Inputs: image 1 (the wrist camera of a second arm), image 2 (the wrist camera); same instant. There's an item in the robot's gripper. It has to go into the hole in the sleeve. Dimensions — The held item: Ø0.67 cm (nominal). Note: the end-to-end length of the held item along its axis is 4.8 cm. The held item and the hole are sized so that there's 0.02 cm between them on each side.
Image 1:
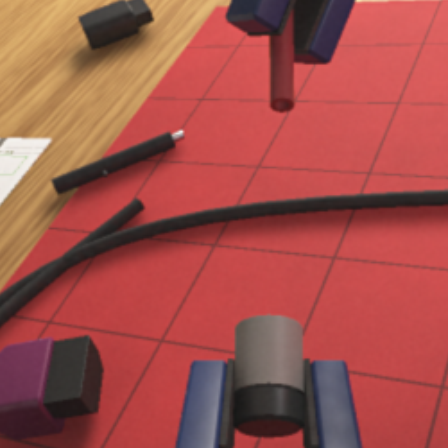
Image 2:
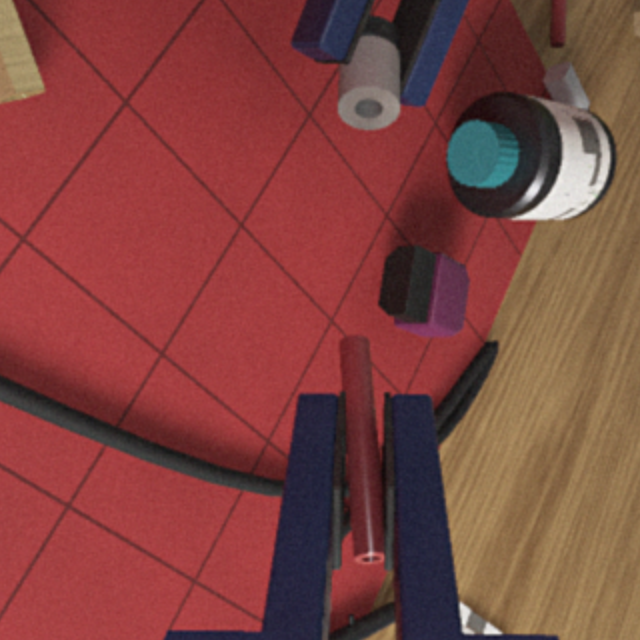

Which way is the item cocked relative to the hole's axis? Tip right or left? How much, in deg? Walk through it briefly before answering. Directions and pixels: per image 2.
Tip at (354, 342)
30 mm back along its center line: (364, 471)
If it were straight, that would be at (351, 476)
The difference has a component of 12.5 px right
At about 4.95 px/mm, that's 12.5 / 4.95 = 2.5 mm
Its back end leans asin(2.5 / 30) = 5° that way, so its tip points left
So: left, 5°
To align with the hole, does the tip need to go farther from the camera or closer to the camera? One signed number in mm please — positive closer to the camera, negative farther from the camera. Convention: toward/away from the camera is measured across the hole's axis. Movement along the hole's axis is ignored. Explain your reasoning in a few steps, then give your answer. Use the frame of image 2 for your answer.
Image 2: tip at (354, 342), hole at (368, 108)
Image 1: tip at (282, 105), hole at (268, 329)
Let g be the gap along the axis, d the offset away from image 2's camera, and s the offset to the right in image 2
s ≈ -2.7 mm
In image 2 it looks 48.3 mm out along the axis: 0.75 g + 0.66 d + 0.01 s = 48.3
In image 1 it looks 60.3 mm out along the axis: 0.91 g - 0.33 d + 0.25 s = 60.3
Solving: g = 66.3 mm, d = -2.1 mm
So: -2.1
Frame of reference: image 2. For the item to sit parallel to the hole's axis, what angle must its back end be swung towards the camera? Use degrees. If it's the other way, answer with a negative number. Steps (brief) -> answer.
If it were straight, the item would be seen about 65° from end-on
It's seen about 60° from end-on
Its back end leans 65 - 60 = 5° closer to the camera, so its tip points farther from the camera
So: -5
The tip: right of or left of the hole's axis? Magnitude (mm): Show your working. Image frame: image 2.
Tip at (354, 342), hole at (368, 108)
Gap along the axis ≈ 66.1 mm
Pushed straight in, it lands at (358, 102)
Its miss has a component of 10.7 px left
Scale that way ≈ 3.99 px/mm
Offset = 10.7 / 3.99 = 2.7 mm
So: left, 2.7 mm
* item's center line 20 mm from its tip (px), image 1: (281, 42)
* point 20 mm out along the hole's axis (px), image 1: (268, 254)
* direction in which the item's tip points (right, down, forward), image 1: [0.01, 0.96, -0.28]
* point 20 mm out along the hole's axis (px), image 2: (368, 174)
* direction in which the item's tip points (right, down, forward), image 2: [-0.07, -0.88, 0.46]
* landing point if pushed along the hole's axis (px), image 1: (284, 328)
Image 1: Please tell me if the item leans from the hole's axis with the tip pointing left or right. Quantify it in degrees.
0°
